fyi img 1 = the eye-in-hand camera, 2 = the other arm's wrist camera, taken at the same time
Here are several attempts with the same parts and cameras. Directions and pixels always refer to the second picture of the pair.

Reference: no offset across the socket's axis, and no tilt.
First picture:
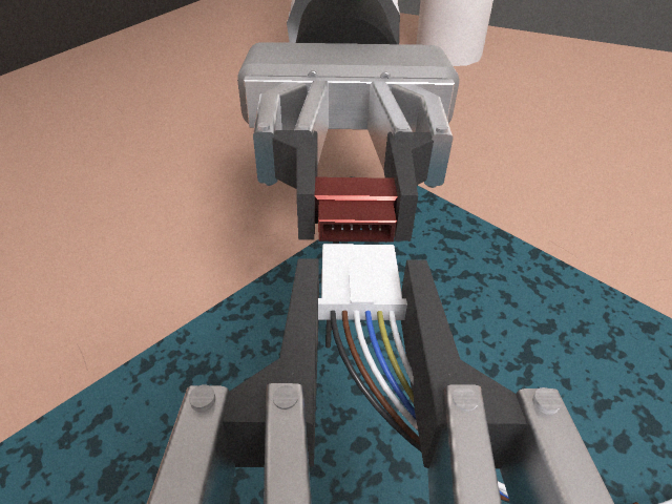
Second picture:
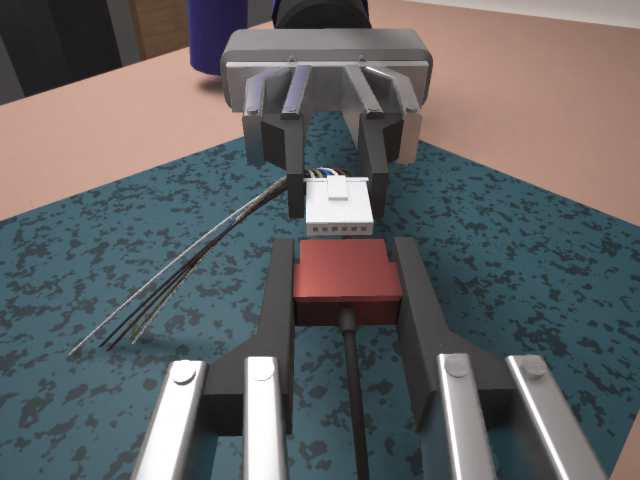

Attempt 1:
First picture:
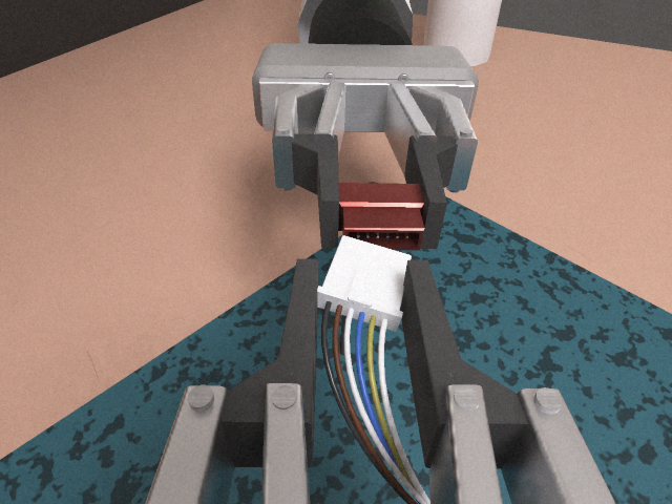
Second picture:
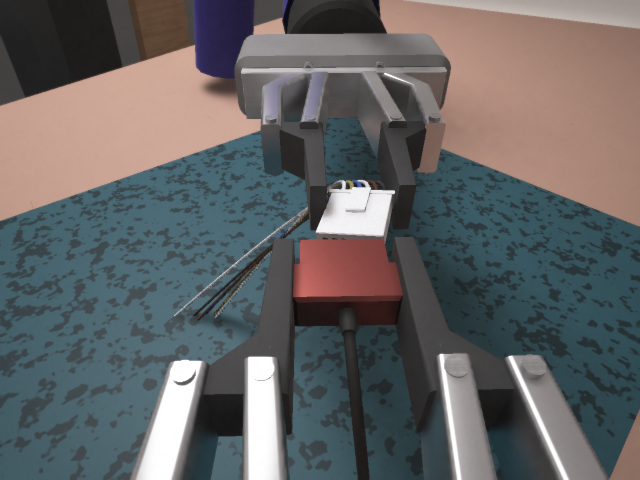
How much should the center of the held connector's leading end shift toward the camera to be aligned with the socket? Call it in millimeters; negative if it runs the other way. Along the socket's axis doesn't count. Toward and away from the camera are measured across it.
1.1

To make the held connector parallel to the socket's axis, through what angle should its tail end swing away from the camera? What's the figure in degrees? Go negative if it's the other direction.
-3
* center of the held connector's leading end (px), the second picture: [349, 241]
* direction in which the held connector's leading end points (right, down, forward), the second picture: [-0.25, 0.62, -0.74]

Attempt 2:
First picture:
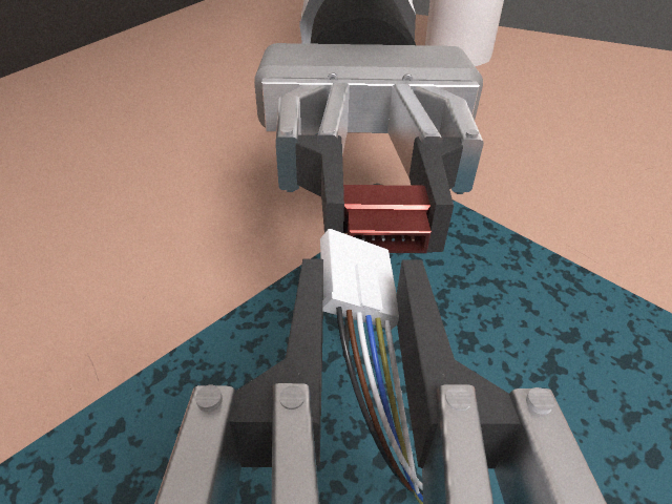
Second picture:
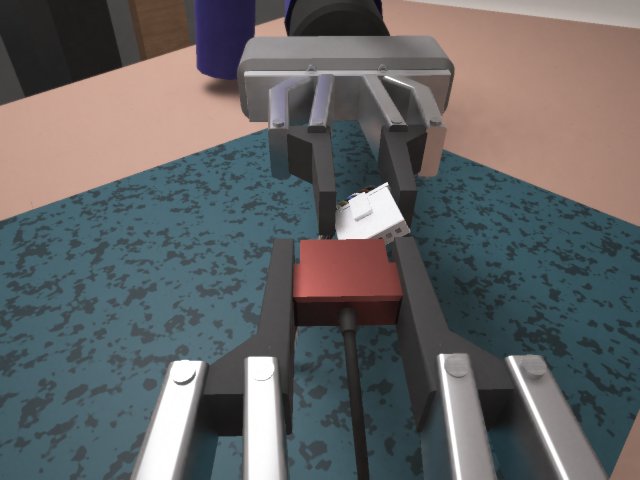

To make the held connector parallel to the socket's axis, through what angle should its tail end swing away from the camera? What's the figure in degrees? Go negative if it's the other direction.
-9
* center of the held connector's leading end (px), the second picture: [375, 242]
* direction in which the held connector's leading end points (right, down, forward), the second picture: [0.08, 0.53, -0.84]
